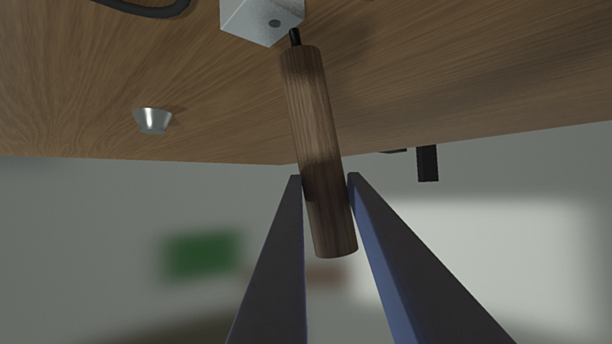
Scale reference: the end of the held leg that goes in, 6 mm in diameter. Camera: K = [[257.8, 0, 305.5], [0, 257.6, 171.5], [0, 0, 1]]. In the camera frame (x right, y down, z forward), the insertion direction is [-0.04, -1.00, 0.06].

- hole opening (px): x=275, y=23
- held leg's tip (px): x=293, y=30
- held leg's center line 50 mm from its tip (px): x=311, y=118
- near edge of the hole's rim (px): x=274, y=19
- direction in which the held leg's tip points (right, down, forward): [-0.19, -0.98, 0.05]
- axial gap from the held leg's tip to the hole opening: 4 mm
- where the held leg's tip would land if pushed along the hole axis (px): x=293, y=23
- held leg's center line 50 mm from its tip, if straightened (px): x=297, y=120
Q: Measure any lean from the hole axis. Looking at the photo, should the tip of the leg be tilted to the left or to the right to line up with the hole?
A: To the right.
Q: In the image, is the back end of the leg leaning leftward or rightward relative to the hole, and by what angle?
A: Rightward, 8°
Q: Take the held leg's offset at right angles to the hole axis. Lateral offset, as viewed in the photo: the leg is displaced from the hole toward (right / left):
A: Right
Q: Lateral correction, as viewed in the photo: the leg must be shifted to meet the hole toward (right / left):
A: Left
